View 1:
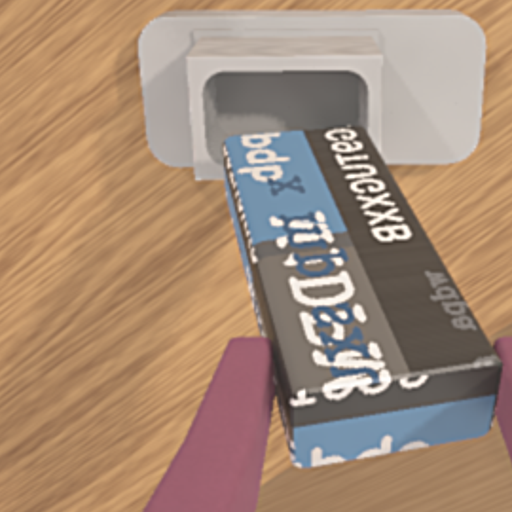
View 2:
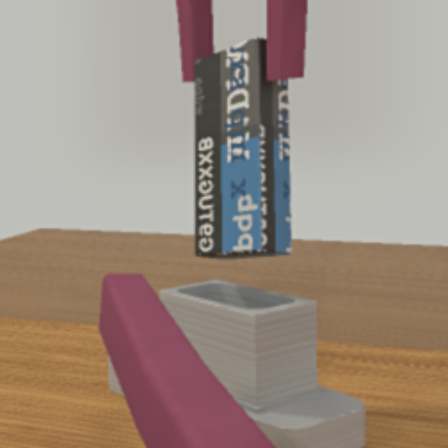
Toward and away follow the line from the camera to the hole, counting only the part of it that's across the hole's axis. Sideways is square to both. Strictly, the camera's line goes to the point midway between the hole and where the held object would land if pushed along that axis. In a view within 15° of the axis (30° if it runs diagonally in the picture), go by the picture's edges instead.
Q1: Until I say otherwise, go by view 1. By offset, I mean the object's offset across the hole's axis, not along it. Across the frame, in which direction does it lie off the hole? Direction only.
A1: right
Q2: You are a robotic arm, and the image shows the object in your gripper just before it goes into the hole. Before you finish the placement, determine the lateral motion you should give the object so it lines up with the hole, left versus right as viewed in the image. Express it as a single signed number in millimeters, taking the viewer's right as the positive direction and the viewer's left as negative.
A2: -2 mm
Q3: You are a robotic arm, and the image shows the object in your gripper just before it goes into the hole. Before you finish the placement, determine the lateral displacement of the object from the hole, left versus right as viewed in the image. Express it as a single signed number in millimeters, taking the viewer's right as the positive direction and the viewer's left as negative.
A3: +2 mm
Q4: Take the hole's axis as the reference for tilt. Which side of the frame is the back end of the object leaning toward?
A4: Right
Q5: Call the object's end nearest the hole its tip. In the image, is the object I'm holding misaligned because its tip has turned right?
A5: No
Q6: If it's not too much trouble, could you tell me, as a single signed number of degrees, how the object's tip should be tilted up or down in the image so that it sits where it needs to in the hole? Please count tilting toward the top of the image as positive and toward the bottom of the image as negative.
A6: -12°
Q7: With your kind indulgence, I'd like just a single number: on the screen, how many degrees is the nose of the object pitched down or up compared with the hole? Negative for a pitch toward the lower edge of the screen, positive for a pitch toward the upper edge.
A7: +12°
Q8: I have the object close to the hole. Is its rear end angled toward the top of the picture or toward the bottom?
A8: Bottom
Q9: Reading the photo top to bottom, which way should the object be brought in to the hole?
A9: Toward the top
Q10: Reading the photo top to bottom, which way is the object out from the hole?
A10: Toward the bottom
